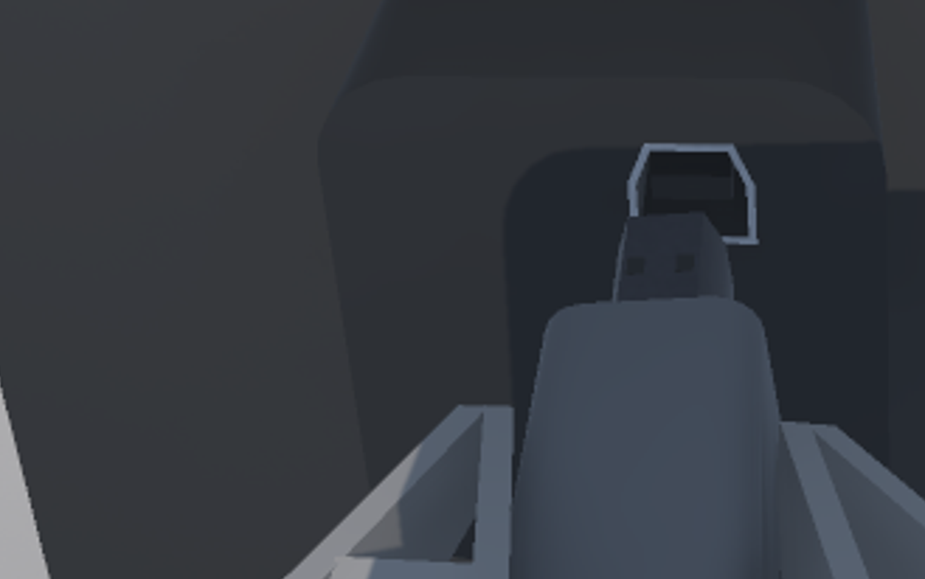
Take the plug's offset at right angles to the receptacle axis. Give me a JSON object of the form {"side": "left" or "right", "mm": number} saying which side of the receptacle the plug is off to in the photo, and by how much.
{"side": "left", "mm": 1.0}
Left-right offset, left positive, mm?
1.0 mm
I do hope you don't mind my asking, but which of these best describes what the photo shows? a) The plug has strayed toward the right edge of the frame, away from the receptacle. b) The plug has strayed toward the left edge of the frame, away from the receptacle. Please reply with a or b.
b
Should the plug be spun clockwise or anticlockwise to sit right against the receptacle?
clockwise
